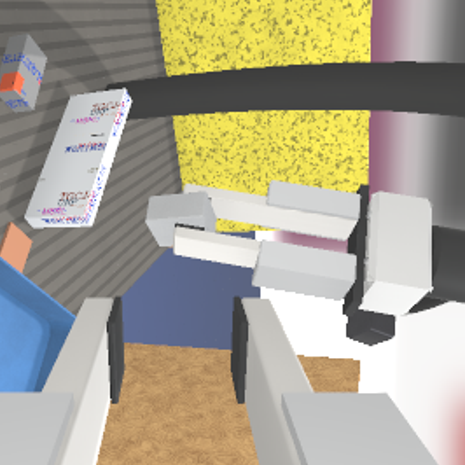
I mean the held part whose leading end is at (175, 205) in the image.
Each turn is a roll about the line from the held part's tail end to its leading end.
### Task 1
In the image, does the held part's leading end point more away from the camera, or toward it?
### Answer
toward
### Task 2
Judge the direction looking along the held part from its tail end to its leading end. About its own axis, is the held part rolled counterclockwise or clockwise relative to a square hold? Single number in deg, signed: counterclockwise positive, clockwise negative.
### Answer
-5
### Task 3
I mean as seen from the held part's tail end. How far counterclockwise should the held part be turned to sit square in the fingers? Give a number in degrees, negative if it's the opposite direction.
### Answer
5
